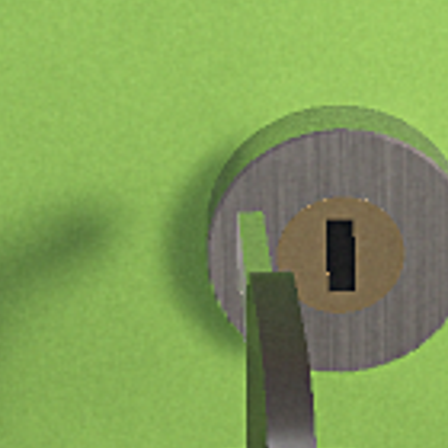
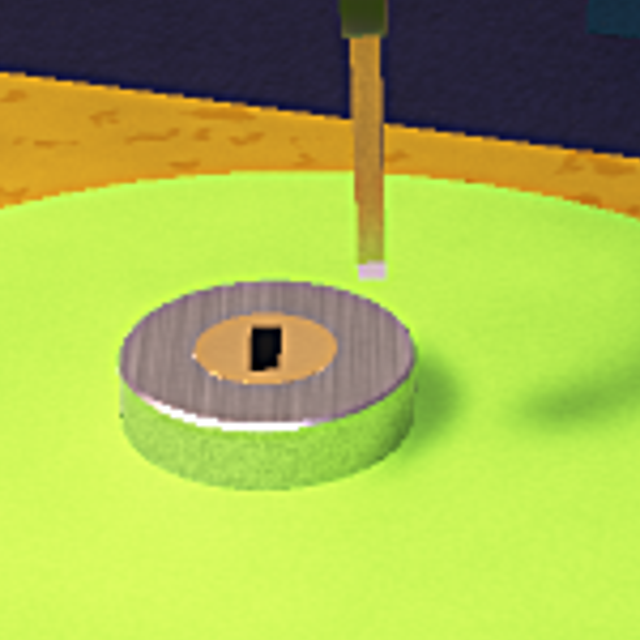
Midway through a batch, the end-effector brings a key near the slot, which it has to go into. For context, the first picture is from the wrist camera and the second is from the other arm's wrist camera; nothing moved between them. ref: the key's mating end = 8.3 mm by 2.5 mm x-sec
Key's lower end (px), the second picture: (372, 273)
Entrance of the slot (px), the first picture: (340, 255)
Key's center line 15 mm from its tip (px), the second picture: (368, 121)

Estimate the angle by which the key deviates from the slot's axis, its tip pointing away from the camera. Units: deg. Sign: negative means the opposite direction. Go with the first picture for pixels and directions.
-3.1
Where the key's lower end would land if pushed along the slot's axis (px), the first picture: (246, 182)
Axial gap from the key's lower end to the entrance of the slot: 13.2 mm

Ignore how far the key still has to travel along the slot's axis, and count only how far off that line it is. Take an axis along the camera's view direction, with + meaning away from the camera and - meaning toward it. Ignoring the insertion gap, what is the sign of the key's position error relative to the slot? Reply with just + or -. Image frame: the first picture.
-

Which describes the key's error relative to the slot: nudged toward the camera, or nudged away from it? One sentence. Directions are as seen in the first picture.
It's nudged toward the camera.
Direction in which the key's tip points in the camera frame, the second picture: [0.13, 0.84, 0.53]
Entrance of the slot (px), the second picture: (265, 348)
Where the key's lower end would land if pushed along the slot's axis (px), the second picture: (369, 394)
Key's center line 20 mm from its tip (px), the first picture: (262, 339)
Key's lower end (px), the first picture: (248, 234)

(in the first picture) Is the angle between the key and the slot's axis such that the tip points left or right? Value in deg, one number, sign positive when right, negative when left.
-2.3

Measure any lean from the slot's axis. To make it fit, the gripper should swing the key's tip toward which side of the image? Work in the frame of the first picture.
Right
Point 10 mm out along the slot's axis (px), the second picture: (264, 260)

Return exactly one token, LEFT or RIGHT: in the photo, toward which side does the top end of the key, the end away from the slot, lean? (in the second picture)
LEFT

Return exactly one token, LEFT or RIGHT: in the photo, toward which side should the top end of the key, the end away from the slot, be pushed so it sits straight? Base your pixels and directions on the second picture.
RIGHT
